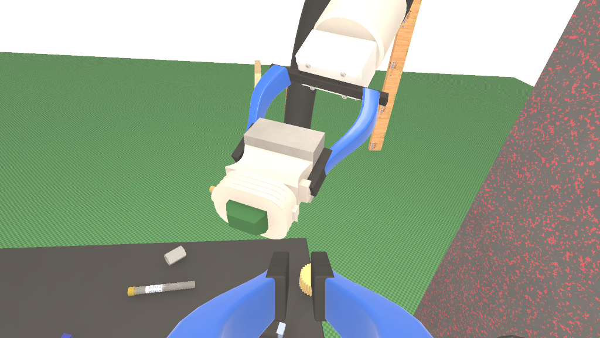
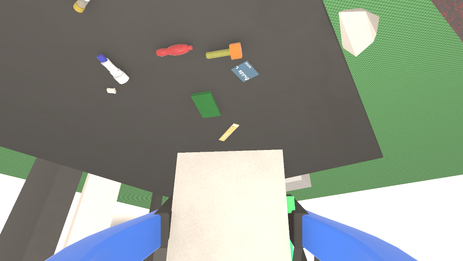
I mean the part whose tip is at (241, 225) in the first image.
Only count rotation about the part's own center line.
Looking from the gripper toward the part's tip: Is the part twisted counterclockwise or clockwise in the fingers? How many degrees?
Clockwise, 1°
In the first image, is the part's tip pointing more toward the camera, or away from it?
Toward
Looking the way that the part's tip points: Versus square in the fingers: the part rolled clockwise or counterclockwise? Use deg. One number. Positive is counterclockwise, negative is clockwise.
-1
